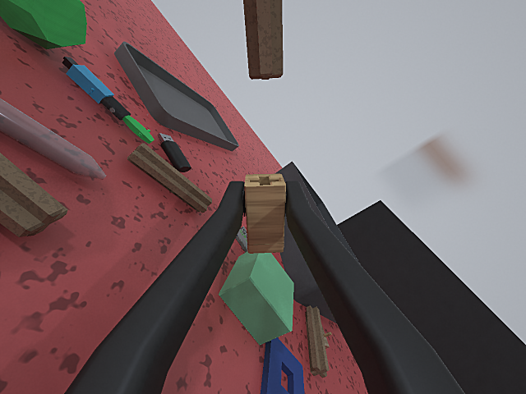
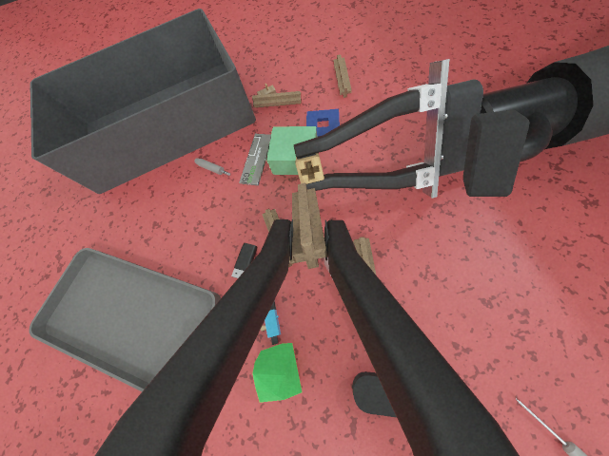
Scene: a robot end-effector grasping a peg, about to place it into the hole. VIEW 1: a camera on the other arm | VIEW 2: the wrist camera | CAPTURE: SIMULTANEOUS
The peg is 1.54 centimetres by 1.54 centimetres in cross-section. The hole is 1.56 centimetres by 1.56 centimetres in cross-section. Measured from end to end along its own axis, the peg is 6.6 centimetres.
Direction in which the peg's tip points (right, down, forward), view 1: [0.06, 0.90, 0.42]

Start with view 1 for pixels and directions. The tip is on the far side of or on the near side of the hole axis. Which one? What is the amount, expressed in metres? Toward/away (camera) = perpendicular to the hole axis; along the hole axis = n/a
0.0053 m to the far side

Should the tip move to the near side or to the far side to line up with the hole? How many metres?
0.0053 m to the near side

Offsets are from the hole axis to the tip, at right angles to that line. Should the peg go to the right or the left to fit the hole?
It should go to the left.

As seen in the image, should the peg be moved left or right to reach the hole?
Left
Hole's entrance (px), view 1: (264, 179)

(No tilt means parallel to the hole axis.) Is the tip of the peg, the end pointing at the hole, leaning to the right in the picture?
Yes

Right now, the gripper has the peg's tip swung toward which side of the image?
Right

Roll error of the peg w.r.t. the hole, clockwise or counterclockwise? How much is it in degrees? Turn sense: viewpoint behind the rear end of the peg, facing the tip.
1.5° clockwise
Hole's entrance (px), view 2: (310, 171)
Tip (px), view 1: (266, 78)
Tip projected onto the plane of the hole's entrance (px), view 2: (303, 171)
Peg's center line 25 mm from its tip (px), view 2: (305, 211)
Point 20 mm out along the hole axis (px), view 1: (264, 140)
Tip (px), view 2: (304, 193)

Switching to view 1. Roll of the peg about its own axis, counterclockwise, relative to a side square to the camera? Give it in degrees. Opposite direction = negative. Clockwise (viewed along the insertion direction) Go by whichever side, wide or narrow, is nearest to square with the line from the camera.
+2.0

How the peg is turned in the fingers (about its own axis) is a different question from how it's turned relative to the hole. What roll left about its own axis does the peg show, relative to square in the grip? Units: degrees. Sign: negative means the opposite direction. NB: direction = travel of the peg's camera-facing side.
-12.4
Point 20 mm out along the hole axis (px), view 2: (310, 179)

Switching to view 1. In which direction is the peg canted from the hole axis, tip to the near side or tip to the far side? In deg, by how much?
1.3° to the far side
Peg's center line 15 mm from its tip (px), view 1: (264, 38)
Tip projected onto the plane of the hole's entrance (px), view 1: (266, 176)
